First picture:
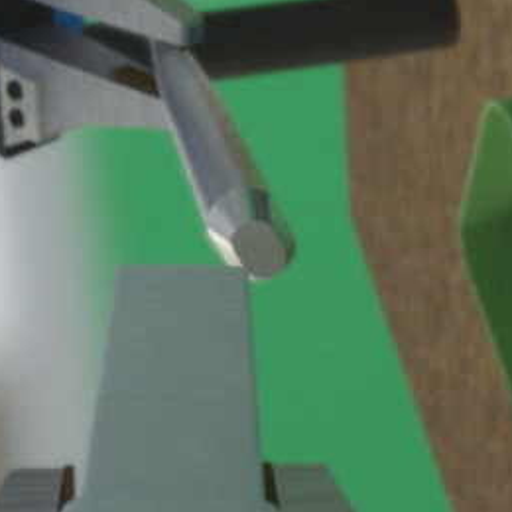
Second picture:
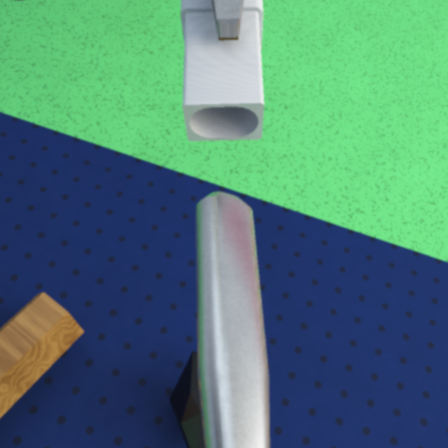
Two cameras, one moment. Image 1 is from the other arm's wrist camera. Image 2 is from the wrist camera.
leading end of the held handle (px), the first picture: (258, 249)
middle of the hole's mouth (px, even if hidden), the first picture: (181, 341)
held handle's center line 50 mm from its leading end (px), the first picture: (197, 114)
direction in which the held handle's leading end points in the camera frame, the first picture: [0.16, 0.30, -0.94]
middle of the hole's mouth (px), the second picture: (224, 123)
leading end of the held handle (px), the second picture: (223, 200)
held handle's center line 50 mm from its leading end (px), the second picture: (233, 366)
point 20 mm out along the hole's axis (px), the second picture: (225, 182)
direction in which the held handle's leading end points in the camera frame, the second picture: [-0.05, -0.81, 0.59]
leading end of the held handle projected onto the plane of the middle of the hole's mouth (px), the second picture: (222, 145)
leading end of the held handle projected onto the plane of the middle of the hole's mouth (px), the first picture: (267, 338)

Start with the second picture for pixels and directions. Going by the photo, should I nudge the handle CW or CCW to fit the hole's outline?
Nudge it 28° CCW.

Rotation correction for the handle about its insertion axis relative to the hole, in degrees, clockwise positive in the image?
-28

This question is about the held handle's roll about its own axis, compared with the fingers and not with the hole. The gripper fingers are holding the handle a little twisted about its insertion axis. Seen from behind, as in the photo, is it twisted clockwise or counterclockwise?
Clockwise

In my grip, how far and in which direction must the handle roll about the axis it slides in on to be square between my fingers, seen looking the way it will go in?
28° counterclockwise

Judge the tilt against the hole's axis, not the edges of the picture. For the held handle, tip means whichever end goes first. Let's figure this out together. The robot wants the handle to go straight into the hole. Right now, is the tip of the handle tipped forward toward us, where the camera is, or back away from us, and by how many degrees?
Back away from us, 11 degrees.

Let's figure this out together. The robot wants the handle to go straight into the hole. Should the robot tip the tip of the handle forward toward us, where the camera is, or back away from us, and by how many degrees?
Forward toward us, 11 degrees.

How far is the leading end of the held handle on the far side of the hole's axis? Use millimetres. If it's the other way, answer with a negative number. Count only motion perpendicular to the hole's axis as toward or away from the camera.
11

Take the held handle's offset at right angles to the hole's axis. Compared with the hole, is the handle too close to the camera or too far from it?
Too far

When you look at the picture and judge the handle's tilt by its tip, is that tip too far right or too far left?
The tip is too far left.

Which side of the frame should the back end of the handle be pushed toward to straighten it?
Left

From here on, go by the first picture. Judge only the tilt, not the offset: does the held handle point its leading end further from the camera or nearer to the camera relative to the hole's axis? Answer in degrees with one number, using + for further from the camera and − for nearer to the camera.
-2
